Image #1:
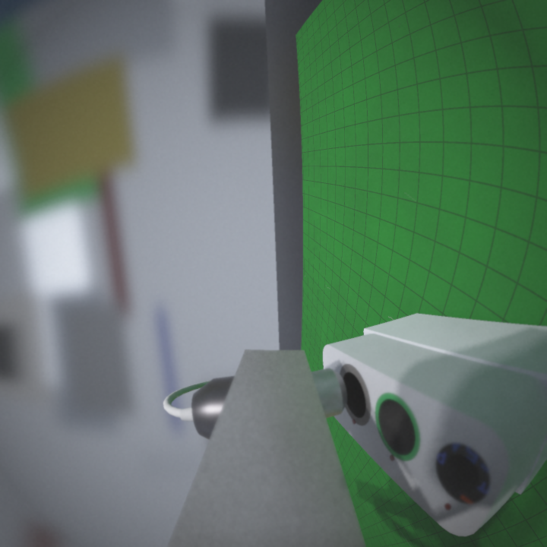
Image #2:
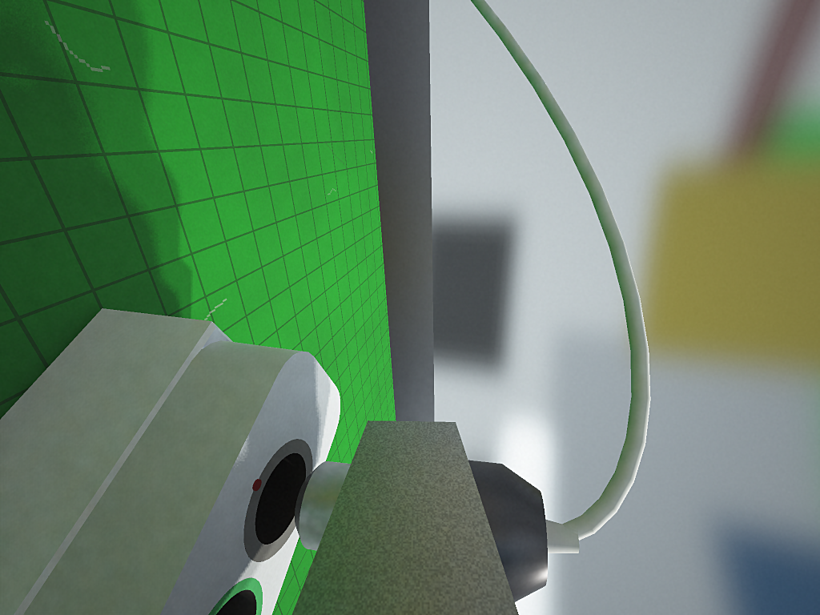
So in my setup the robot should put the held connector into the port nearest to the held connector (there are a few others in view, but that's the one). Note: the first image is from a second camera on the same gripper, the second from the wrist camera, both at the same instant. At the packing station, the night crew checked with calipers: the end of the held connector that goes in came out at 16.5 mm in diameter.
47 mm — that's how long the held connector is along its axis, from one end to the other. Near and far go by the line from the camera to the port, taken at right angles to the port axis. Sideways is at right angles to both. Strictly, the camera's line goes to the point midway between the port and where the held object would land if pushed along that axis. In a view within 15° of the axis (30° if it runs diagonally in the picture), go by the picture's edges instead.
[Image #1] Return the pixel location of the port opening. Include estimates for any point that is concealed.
(353, 395)
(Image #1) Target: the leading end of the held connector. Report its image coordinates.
(340, 389)
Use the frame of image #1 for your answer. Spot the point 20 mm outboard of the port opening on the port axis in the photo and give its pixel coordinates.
(297, 411)
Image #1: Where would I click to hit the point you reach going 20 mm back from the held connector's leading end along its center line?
(281, 403)
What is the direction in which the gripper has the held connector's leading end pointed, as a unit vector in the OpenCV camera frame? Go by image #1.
[0.98, -0.15, 0.11]
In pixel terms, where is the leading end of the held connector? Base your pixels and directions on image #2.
(309, 501)
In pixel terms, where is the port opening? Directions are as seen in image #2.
(283, 496)
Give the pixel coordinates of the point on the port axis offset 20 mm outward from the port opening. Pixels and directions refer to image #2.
(371, 519)
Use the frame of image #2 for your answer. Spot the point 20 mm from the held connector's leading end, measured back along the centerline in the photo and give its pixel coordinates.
(398, 514)
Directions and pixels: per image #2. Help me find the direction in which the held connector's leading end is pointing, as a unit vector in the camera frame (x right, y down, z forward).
[-0.97, -0.01, 0.23]
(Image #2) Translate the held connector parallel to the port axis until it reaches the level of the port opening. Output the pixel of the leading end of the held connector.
(291, 496)
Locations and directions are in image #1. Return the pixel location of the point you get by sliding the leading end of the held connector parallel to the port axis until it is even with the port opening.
(352, 385)
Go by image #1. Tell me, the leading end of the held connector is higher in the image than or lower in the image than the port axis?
higher
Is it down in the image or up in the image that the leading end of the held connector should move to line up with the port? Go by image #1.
down
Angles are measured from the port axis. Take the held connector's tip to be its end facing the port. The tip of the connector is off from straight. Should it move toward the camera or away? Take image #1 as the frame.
away
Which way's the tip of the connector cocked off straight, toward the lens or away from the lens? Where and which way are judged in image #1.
Toward
